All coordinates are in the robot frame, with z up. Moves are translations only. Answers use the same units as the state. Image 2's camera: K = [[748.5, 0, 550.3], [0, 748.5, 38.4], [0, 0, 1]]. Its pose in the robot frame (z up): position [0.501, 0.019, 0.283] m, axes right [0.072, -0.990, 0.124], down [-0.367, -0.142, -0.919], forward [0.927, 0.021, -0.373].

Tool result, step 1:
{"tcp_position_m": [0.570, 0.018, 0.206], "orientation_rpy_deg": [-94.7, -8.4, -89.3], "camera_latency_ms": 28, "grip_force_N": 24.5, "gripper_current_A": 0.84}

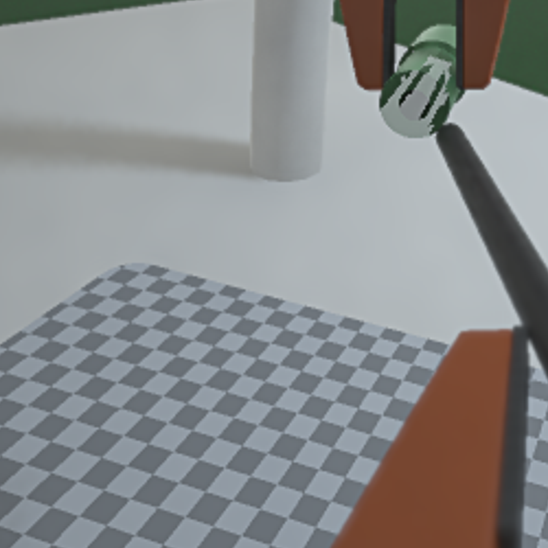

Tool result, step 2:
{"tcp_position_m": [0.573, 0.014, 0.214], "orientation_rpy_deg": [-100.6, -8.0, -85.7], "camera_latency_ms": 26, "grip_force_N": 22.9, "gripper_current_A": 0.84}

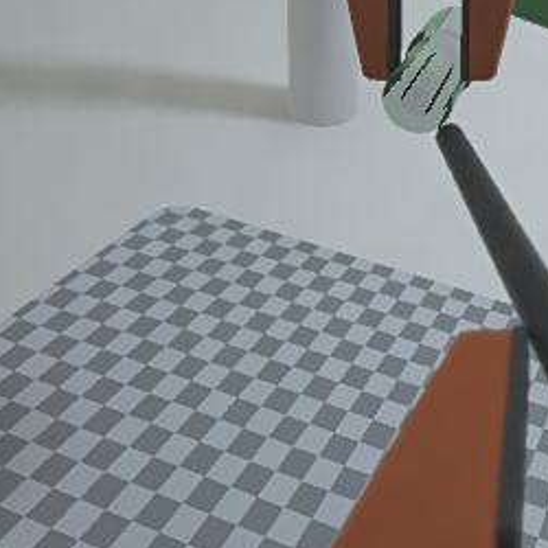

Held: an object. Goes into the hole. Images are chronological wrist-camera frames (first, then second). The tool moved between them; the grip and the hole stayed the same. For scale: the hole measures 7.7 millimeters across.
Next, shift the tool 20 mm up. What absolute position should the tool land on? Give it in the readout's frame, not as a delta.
[0.573, 0.014, 0.234]
